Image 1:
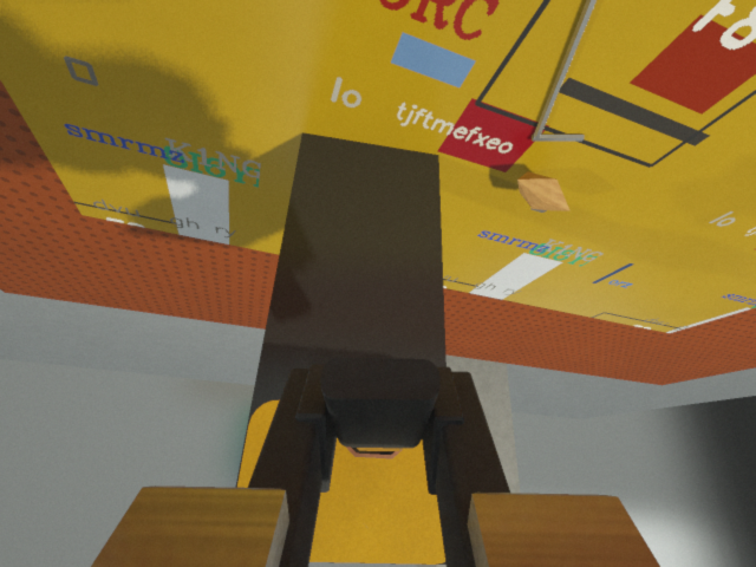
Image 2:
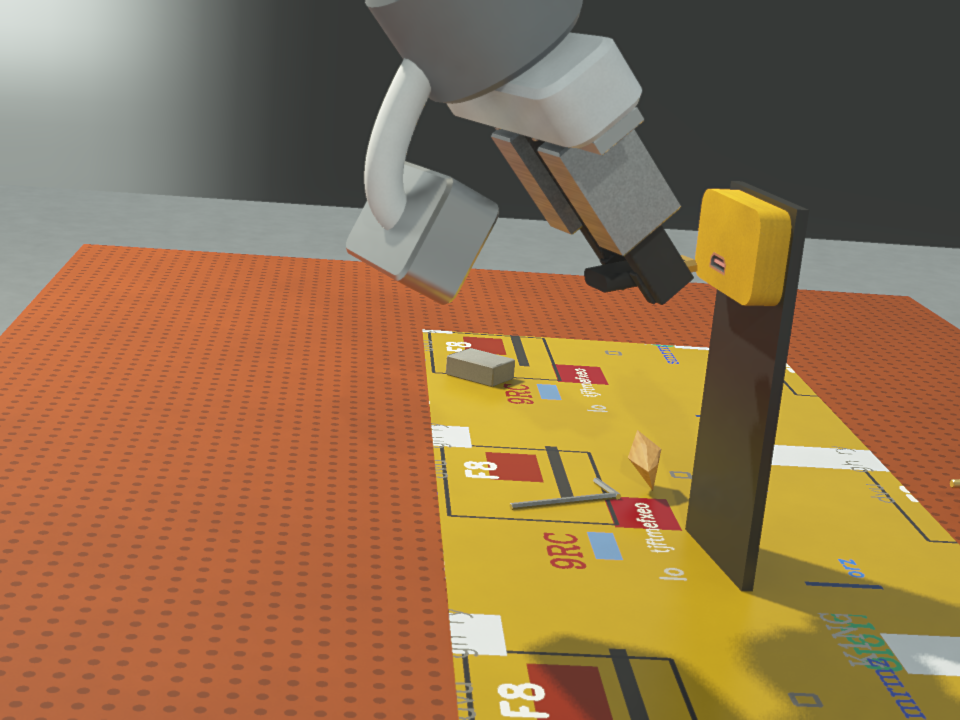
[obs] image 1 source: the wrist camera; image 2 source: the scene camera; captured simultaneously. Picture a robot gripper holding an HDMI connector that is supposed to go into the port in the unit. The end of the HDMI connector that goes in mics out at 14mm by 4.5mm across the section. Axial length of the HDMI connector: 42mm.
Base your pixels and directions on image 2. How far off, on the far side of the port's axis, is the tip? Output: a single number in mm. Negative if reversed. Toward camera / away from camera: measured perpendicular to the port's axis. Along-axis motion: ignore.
-1
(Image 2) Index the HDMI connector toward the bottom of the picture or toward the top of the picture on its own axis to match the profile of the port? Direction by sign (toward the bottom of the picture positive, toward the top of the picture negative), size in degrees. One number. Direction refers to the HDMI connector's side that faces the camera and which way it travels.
+1
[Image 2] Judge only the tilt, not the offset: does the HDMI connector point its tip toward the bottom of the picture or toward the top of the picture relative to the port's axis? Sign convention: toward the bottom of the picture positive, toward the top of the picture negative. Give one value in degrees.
-11
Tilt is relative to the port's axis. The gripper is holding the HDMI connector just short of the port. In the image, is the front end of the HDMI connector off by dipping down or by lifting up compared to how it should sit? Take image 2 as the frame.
up
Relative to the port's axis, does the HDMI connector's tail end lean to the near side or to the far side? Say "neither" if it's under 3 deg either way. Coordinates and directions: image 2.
Near side
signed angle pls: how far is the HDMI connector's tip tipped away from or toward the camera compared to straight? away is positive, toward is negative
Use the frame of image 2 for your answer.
+8°
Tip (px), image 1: (379, 441)
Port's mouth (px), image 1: (374, 444)
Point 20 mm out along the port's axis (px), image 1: (387, 440)
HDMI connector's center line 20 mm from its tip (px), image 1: (379, 418)
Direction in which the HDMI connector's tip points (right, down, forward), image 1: [0.00, 0.59, 0.81]
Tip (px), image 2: (688, 262)
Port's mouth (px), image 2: (717, 263)
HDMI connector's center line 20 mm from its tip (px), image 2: (645, 270)
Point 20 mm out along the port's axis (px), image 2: (671, 261)
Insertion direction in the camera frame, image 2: [0.97, 0.01, 0.24]
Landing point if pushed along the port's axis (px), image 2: (718, 263)
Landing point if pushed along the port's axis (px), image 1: (371, 444)
